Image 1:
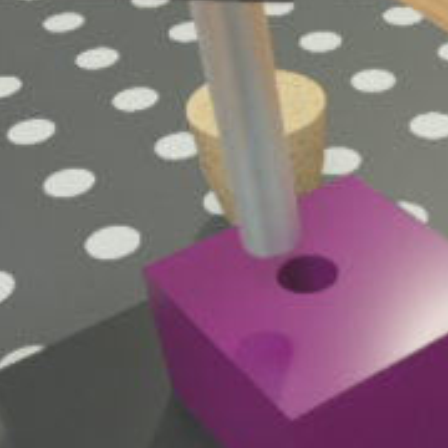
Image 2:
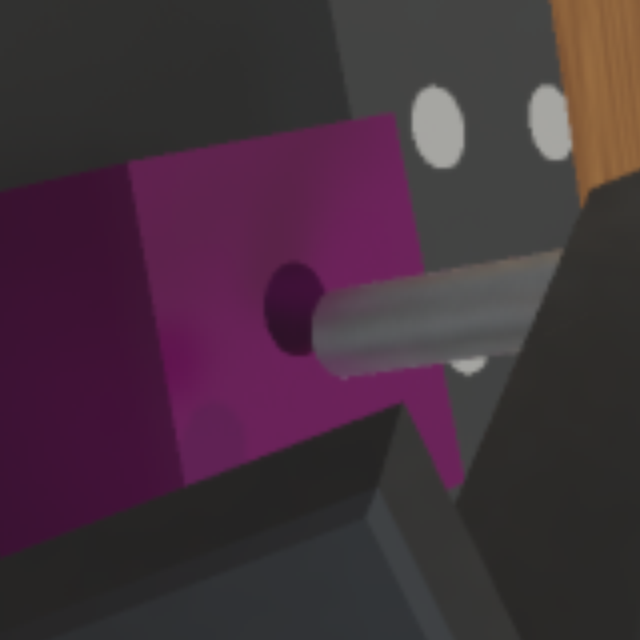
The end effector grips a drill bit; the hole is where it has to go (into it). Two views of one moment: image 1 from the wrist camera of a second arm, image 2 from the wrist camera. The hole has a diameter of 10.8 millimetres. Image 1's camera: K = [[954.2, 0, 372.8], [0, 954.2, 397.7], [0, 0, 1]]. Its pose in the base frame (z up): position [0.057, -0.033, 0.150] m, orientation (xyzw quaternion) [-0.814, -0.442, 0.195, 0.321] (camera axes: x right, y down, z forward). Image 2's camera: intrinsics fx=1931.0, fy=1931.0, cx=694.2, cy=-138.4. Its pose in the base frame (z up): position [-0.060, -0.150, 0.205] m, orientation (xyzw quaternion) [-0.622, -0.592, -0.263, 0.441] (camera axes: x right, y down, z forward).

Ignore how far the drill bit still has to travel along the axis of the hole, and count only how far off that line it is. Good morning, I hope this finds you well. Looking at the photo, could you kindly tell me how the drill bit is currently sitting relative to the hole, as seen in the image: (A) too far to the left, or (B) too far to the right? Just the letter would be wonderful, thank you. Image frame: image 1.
A

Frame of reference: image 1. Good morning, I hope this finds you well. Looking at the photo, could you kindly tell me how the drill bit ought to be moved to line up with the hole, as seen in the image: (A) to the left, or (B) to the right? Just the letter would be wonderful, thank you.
B

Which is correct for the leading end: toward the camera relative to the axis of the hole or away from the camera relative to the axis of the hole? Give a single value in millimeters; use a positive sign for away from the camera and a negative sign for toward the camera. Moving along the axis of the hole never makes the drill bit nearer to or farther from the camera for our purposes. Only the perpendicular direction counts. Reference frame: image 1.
-6.1

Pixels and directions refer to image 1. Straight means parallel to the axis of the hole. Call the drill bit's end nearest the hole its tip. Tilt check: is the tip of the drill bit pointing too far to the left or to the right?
right

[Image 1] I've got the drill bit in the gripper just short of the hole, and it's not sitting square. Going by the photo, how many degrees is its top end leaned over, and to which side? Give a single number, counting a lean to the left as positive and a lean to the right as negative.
3°

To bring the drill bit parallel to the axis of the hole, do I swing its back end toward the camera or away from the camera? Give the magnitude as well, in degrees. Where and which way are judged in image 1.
1° away

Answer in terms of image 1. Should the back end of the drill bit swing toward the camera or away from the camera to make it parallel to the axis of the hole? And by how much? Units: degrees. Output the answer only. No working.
1° away
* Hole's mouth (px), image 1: (307, 273)
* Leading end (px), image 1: (272, 242)
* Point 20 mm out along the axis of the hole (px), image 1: (297, 173)
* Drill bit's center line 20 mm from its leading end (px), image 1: (251, 131)
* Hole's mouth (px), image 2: (296, 309)
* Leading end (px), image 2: (336, 333)
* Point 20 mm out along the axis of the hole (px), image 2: (432, 286)
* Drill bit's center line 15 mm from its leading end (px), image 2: (439, 317)
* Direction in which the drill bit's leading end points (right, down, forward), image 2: [-0.82, 0.24, 0.51]
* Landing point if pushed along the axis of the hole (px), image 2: (256, 346)
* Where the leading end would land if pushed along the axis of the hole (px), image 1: (280, 299)
